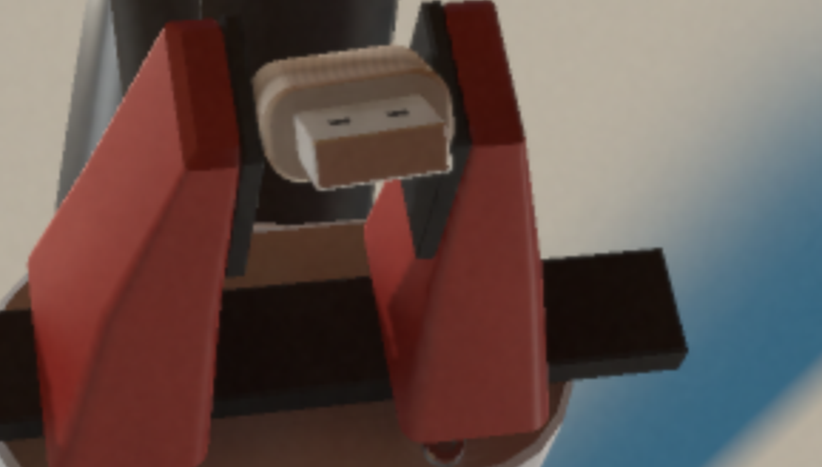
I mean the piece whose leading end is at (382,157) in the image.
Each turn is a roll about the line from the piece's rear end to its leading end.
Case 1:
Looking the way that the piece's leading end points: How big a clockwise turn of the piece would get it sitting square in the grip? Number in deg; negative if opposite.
-4
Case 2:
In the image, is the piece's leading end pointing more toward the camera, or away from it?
toward
